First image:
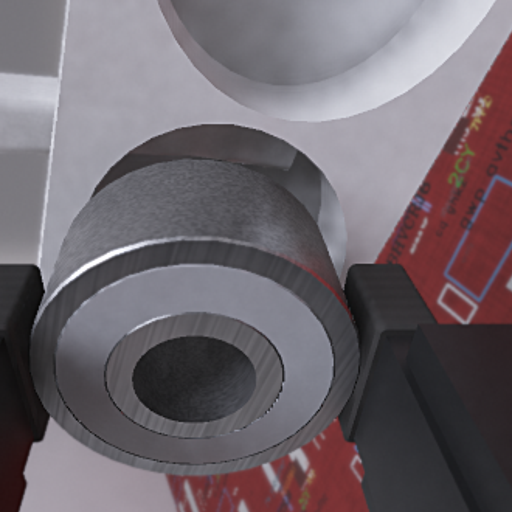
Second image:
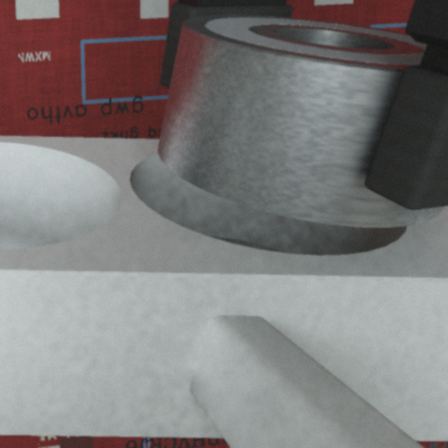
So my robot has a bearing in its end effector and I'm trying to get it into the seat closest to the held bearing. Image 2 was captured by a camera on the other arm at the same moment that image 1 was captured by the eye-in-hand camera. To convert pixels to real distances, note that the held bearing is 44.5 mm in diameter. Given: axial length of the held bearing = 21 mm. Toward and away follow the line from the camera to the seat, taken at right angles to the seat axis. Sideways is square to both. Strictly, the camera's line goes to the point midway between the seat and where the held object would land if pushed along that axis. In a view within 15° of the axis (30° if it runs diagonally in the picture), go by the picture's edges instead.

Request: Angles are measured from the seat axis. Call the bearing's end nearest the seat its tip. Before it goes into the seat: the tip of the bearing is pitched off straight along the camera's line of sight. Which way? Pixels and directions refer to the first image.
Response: Toward the lens

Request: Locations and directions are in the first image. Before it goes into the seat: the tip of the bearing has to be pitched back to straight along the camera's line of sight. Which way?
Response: Away from the lens

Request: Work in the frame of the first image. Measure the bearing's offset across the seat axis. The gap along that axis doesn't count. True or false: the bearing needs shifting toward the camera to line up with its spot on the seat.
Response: True

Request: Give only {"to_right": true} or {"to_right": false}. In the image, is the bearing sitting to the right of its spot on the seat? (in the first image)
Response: {"to_right": false}

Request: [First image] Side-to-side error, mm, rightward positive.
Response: -3 mm

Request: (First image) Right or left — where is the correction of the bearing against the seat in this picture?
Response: Right
